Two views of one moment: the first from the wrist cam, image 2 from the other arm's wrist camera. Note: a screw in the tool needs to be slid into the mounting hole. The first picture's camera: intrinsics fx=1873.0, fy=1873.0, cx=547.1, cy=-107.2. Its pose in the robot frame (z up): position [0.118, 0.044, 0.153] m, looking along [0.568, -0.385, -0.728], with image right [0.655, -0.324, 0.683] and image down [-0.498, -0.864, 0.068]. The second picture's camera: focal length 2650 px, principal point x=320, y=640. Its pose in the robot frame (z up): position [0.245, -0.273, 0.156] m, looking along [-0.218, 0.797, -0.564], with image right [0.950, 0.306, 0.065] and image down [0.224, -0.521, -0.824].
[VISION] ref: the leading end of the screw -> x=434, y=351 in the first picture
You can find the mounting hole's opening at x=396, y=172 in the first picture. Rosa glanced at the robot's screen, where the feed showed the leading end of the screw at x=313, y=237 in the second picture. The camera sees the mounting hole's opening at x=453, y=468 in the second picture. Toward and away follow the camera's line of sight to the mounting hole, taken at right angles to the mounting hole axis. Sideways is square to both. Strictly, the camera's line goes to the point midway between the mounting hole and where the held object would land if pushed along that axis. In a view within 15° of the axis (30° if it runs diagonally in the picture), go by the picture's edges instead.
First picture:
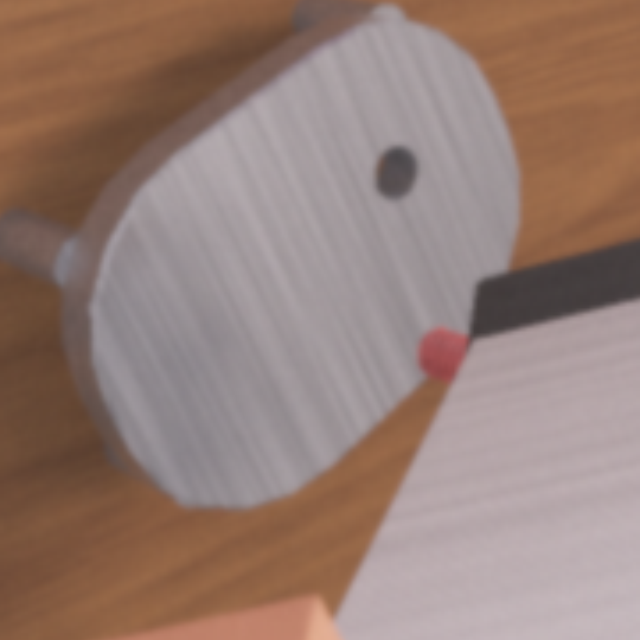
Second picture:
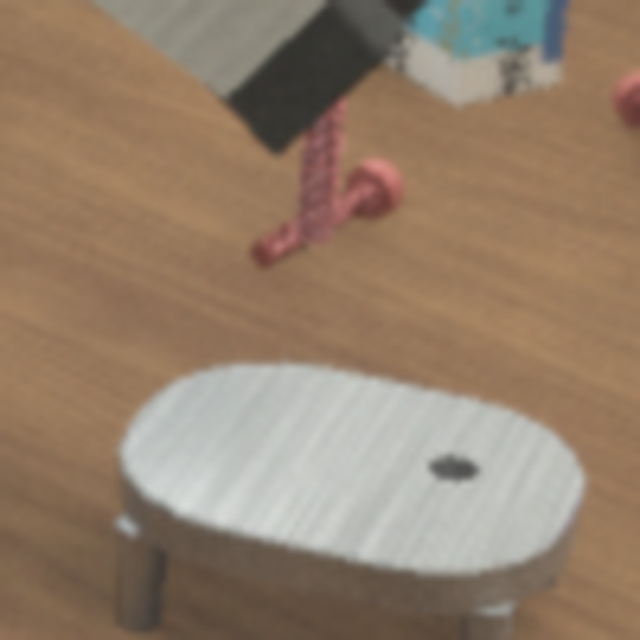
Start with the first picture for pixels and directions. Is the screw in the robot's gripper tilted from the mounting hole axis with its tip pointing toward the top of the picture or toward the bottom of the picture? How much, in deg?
1° down
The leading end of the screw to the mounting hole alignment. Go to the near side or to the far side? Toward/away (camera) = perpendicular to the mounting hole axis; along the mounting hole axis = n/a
far side
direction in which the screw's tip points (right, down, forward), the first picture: [-0.69, -0.05, 0.73]
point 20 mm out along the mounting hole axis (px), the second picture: x=472, y=294
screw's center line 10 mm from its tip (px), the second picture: x=322, y=143
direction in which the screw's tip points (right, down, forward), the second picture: [-0.08, 0.83, 0.55]
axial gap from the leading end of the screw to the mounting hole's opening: 23.1 mm
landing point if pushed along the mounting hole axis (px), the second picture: x=299, y=438
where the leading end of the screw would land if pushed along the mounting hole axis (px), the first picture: x=268, y=287
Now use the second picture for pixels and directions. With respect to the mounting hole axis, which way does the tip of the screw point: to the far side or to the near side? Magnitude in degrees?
1° to the near side
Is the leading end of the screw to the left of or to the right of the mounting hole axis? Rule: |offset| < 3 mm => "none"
left
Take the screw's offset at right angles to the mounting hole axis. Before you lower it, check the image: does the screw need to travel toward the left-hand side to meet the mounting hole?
No
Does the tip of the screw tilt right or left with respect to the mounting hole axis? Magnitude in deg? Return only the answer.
1° left
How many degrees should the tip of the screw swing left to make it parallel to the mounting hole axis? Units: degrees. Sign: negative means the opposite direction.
-1
